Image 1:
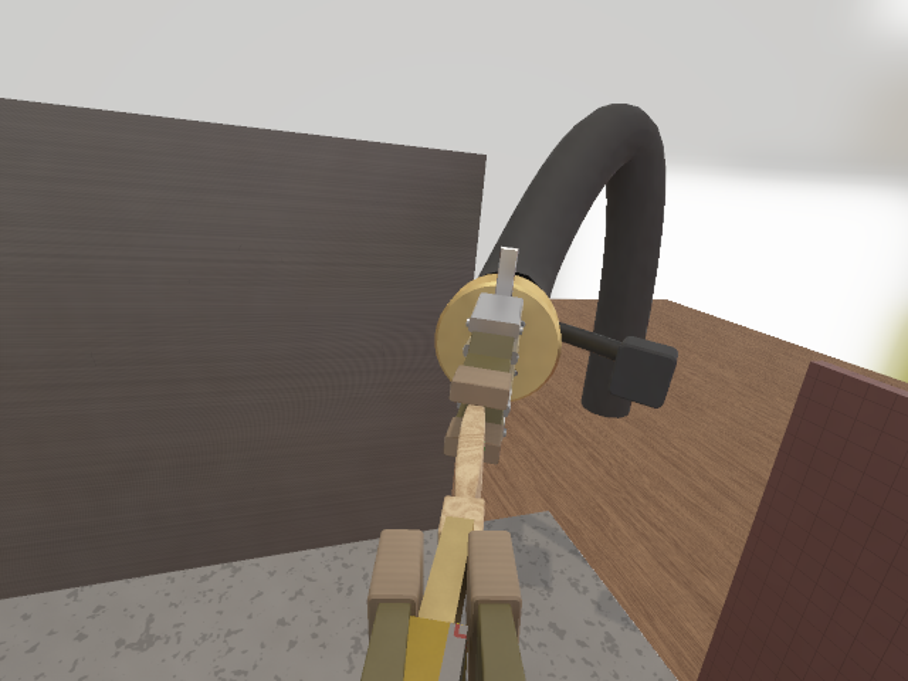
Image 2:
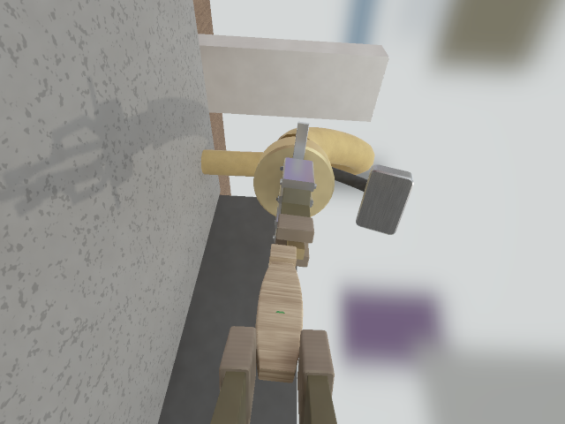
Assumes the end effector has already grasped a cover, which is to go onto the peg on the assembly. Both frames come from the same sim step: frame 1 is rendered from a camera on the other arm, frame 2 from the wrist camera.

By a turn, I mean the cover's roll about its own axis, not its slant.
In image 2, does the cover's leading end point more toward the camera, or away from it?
Away
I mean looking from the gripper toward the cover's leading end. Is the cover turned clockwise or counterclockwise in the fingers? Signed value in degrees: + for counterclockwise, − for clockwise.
-4
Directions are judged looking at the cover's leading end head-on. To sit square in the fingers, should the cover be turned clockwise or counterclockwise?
Clockwise
